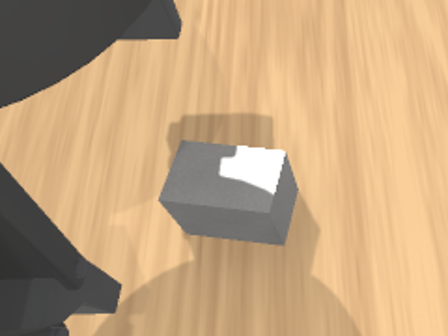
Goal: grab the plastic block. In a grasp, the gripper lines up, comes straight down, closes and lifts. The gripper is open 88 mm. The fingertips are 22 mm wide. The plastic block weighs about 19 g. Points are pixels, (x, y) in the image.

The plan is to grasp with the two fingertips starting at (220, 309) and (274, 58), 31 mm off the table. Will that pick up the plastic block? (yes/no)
no
